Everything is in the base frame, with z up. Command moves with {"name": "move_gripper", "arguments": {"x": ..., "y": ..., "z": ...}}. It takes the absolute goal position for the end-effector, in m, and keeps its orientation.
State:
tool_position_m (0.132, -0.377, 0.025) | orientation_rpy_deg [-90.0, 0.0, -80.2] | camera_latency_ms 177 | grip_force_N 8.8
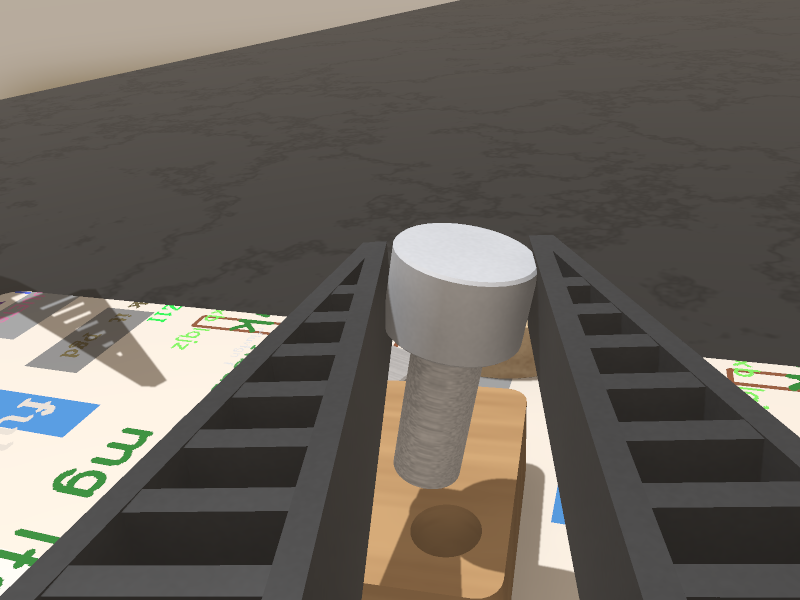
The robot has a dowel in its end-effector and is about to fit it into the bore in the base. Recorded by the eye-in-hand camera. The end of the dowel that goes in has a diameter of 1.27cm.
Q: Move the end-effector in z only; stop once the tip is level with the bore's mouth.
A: {"name": "move_gripper", "arguments": {"x": 0.132, "y": -0.377, "z": 0.015}}
